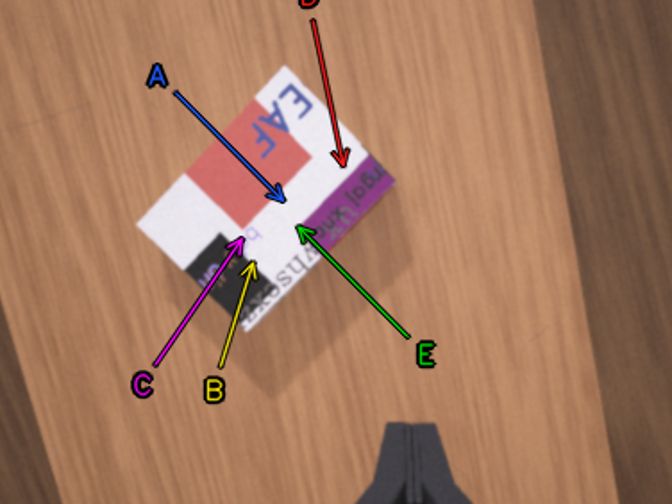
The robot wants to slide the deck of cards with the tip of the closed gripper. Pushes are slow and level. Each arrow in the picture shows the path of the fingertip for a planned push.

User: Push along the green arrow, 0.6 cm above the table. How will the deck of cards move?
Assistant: It slides along with almost no turn.
